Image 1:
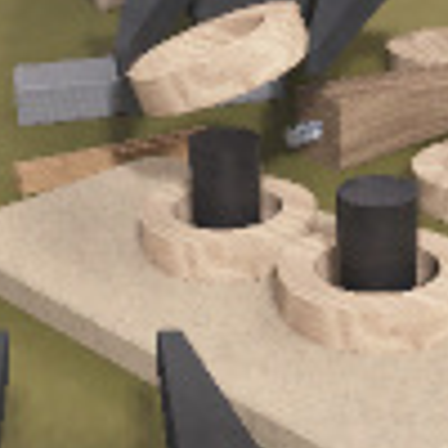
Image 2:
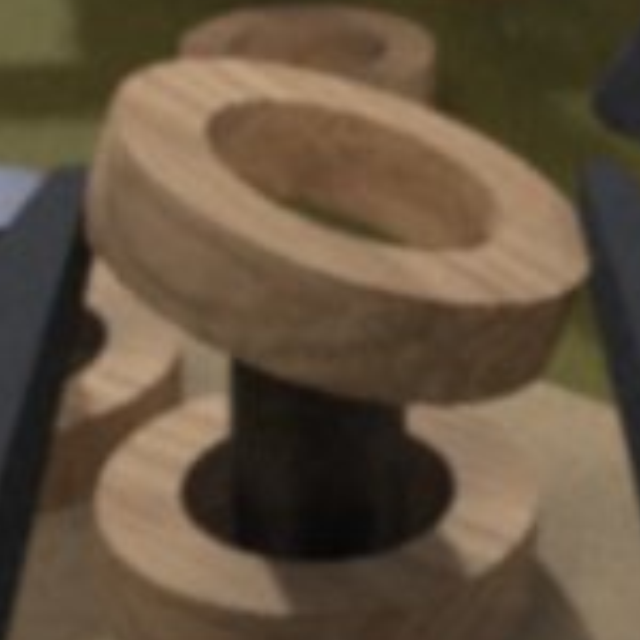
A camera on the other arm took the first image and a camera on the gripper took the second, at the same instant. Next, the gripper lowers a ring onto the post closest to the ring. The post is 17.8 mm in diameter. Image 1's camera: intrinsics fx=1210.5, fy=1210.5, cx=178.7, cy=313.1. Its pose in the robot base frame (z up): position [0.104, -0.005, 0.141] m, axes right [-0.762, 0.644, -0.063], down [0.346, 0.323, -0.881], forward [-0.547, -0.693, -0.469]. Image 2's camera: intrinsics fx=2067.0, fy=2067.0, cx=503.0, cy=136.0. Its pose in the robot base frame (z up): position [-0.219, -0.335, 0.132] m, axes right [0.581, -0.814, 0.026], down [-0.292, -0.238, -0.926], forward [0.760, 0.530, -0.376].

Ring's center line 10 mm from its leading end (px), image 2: [357, 173]
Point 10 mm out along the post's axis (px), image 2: [317, 233]
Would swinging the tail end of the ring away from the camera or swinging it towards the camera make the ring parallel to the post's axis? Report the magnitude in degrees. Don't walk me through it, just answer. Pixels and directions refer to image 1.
Towards, 3.0°
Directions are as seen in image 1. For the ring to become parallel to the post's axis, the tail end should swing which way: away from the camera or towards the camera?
Towards
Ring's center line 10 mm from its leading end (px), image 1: [211, 39]
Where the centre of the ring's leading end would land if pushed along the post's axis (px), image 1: [228, 122]
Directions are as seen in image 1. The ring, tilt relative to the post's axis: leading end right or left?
Right
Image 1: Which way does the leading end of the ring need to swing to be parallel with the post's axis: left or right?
Left
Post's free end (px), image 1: [223, 139]
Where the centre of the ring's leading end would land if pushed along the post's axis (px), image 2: [323, 385]
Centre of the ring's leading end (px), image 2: [322, 270]
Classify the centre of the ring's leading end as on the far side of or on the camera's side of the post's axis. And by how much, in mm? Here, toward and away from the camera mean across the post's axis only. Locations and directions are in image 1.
Far side, 12.0 mm
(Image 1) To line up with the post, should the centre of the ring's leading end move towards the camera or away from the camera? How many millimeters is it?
Towards, 12.0 mm
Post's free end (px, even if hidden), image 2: [317, 325]
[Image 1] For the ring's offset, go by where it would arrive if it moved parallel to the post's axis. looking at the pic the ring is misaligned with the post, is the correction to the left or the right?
to the left
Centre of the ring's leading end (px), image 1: [225, 77]
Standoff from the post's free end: 11.8 mm
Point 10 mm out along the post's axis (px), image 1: [221, 99]
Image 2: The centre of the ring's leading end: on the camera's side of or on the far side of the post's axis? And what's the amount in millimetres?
Camera's side, 12.0 mm
